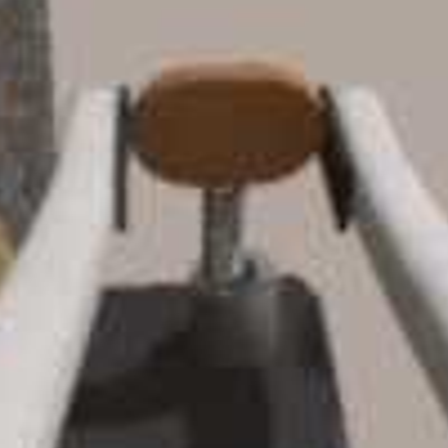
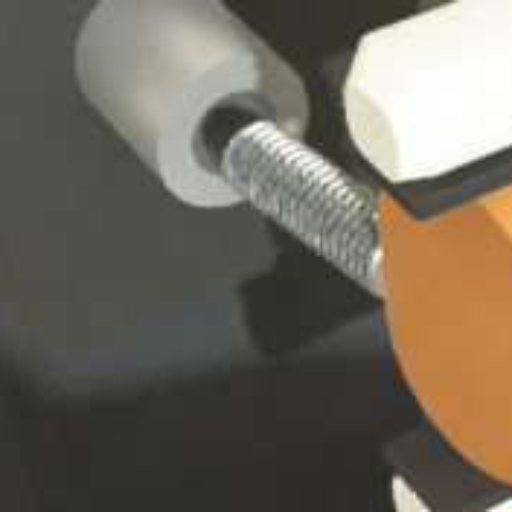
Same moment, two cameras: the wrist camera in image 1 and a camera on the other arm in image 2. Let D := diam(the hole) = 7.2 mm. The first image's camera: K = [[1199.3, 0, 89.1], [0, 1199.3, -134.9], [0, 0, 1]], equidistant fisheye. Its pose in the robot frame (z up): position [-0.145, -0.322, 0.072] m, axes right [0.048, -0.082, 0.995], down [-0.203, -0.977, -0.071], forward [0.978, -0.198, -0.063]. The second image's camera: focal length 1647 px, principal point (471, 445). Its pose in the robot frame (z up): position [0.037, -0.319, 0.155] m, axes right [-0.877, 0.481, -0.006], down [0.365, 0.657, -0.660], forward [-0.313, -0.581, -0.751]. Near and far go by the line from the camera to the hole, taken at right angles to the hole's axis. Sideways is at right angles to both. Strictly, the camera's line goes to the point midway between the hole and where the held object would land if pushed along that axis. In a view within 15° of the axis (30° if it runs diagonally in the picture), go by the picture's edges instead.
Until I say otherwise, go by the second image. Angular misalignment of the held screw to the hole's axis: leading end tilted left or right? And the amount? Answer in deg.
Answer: 7.2 deg left
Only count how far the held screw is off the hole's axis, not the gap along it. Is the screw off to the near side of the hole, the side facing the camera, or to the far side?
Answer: far
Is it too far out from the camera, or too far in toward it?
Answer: Too far out from the camera, 1.9 mm.
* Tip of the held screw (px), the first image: (220, 269)
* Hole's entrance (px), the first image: (232, 271)
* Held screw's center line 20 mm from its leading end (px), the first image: (225, 162)
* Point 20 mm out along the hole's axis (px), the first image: (228, 155)
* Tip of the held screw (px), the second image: (253, 155)
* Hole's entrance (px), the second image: (234, 133)
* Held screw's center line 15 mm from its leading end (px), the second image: (379, 246)
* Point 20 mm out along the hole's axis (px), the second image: (382, 283)
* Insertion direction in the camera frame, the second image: [-0.58, -0.61, 0.54]
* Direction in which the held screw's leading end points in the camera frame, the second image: [-0.66, -0.52, 0.54]
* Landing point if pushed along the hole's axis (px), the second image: (246, 148)
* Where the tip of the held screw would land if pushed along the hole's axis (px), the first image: (220, 274)
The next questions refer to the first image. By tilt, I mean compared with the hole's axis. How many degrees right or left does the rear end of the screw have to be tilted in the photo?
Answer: 3.5° left.
